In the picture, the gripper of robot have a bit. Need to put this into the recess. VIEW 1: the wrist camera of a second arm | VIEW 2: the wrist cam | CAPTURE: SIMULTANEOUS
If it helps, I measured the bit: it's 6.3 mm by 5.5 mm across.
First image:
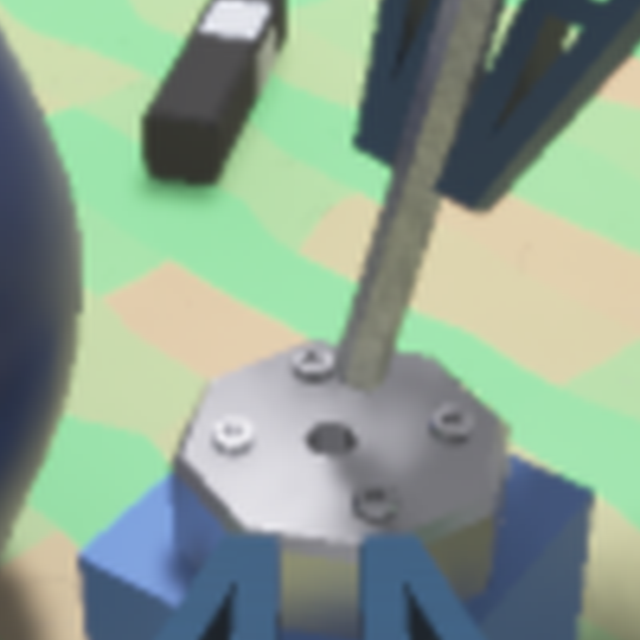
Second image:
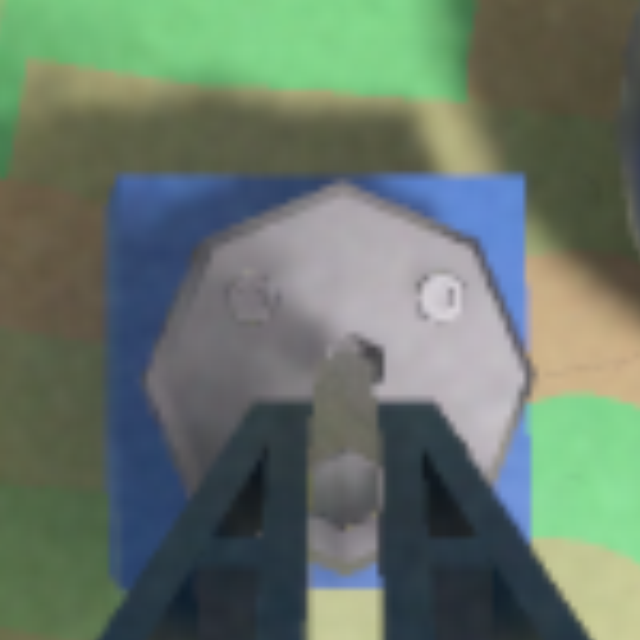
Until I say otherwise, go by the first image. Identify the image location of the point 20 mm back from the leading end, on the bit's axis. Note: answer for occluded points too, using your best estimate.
(402, 232)
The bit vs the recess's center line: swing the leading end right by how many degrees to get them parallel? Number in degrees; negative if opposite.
14
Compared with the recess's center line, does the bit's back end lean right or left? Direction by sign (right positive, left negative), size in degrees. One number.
14
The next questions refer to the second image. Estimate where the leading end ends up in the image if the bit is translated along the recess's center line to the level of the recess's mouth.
(330, 380)
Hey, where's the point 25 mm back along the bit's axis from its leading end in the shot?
(344, 423)
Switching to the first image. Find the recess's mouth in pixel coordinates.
(330, 439)
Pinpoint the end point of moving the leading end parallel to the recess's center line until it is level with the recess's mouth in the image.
(355, 440)
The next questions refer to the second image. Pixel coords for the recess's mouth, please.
(354, 364)
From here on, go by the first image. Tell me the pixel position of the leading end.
(357, 378)
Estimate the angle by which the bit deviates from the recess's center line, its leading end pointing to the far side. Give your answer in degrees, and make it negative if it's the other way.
-4
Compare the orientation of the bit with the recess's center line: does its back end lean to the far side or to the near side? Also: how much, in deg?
4° to the far side
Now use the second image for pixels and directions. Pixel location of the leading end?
(344, 378)
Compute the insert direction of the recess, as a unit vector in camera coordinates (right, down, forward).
[-0.16, 0.13, 0.98]
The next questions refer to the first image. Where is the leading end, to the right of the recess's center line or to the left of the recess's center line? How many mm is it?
3.0 mm right
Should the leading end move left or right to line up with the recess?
Left
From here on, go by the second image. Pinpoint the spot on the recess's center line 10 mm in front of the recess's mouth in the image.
(371, 361)
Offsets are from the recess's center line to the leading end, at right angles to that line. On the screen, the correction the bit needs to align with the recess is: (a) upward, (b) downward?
(a) upward
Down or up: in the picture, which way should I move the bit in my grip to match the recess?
up
